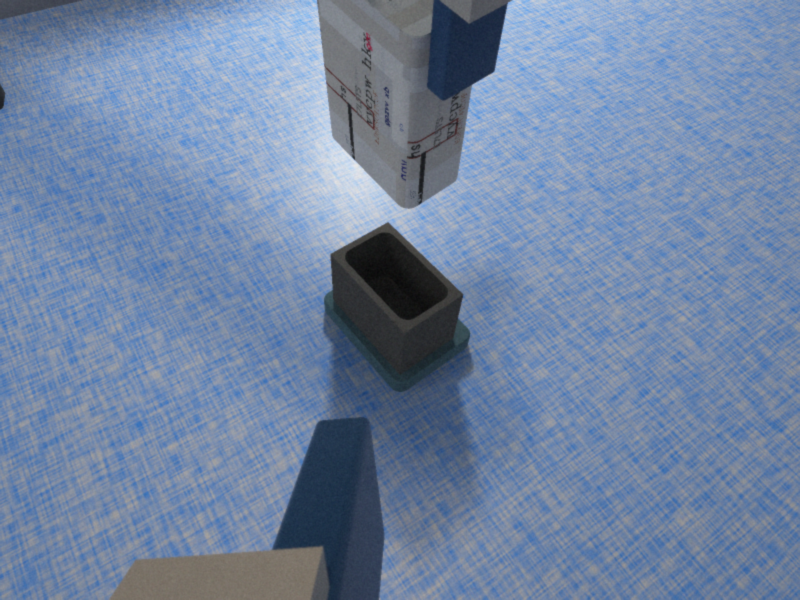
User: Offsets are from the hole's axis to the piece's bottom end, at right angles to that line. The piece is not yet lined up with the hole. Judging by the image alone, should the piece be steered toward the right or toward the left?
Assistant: Toward the right

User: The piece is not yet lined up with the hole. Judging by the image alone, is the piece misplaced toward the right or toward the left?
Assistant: Toward the left

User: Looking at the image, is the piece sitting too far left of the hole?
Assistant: Yes

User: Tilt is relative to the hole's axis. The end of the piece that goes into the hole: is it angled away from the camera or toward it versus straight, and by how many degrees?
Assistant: Away from the camera, 7.6°

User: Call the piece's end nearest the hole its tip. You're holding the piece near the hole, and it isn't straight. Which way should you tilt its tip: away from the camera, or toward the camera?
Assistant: toward

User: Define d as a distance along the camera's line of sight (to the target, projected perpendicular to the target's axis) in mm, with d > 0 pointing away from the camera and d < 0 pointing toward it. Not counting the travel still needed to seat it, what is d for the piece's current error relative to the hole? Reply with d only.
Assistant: -4.0

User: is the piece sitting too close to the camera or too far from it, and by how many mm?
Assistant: too close to the camera, 4.0 mm

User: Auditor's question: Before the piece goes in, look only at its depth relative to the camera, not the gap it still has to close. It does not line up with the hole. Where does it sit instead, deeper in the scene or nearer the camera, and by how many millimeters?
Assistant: Nearer the camera, 4.0 mm
